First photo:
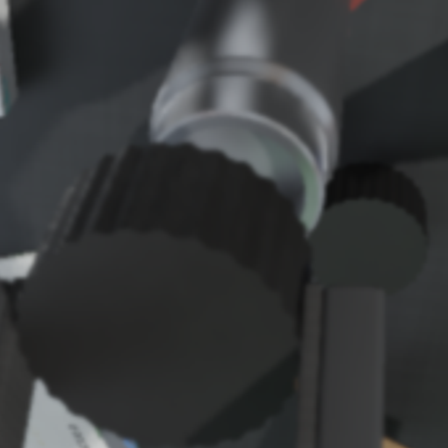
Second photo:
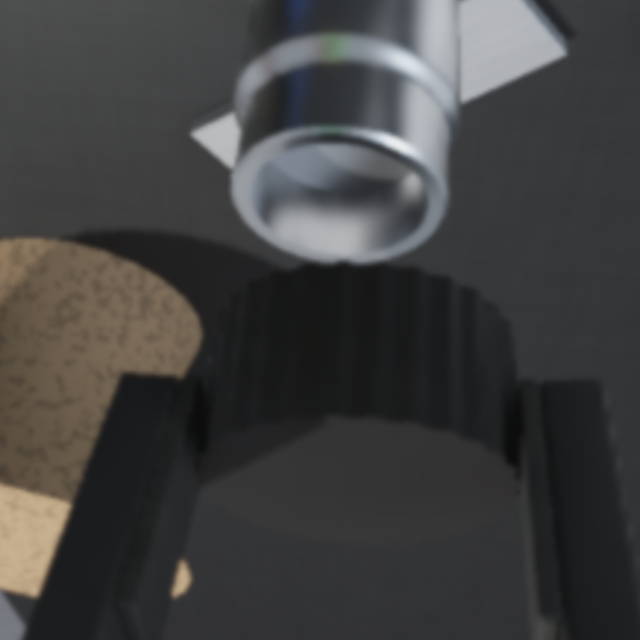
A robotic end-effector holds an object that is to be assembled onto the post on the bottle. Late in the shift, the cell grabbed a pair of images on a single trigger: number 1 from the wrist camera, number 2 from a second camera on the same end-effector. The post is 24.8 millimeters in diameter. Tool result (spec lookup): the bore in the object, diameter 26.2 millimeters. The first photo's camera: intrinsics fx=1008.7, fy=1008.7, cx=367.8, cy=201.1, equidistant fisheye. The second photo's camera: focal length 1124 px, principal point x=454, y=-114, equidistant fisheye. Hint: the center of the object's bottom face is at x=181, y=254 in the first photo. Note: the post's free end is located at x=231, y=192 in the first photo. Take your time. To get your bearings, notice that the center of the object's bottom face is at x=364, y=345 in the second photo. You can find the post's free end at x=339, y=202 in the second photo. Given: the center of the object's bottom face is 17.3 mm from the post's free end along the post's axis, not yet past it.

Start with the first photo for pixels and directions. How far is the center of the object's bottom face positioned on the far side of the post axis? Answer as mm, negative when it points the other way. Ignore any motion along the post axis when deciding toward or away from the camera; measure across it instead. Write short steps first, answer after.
The first photo: leading end at x=181, y=254, post at x=231, y=192
The second photo: leading end at x=364, y=345, post at x=339, y=202
Let g be the gap along the axis, d the offset away from the first photo's camera, and s the offset to the right in the first photo
s ≈ -4.1 mm
In the first photo it looks 8.6 mm out along the axis: 0.57 g + 0.82 d + 0.02 s = 8.6
In the second photo it looks 14.9 mm out along the axis: 0.79 g - 0.61 d - 0.1 s = 14.9
Solving: g = 17.3 mm, d = -1.4 mm
=> -1.4

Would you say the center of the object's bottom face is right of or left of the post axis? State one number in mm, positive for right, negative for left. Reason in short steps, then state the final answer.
Leading end at x=181, y=254, post at x=231, y=192
Gap along the axis ≈ 17.3 mm
Pushed straight on, it lands at x=203, y=176
Its miss has a component of 30.9 px left
Scale that way ≈ 7.46 px/mm
Offset = 30.9 / 7.46 = 4.1 mm
=> -4.1

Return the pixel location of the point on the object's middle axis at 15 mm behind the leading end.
x=158, y=338

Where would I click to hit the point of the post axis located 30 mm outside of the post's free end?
x=196, y=342

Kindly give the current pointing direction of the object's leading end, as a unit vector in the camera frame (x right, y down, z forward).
[0.02, -0.56, 0.83]

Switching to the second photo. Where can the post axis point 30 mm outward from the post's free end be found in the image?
x=320, y=439

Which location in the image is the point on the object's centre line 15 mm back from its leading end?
x=358, y=472

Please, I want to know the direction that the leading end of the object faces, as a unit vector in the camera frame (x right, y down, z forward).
[-0.01, -0.58, 0.81]

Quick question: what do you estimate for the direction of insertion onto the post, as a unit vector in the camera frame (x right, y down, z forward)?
[0.00, -0.58, 0.81]

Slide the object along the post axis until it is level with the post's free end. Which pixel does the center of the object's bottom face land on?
x=371, y=216

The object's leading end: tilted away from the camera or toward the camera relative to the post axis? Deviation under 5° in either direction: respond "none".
none
